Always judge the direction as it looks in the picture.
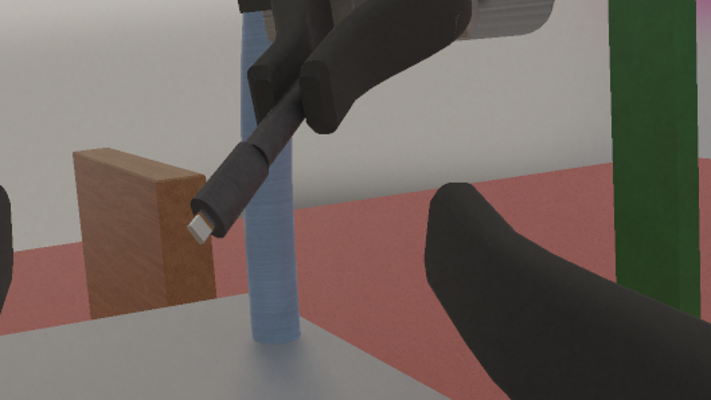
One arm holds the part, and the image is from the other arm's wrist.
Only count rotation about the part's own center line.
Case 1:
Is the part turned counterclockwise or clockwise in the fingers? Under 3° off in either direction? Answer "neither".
counterclockwise
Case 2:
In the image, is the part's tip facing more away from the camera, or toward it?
toward
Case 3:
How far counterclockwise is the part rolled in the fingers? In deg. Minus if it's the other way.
+28
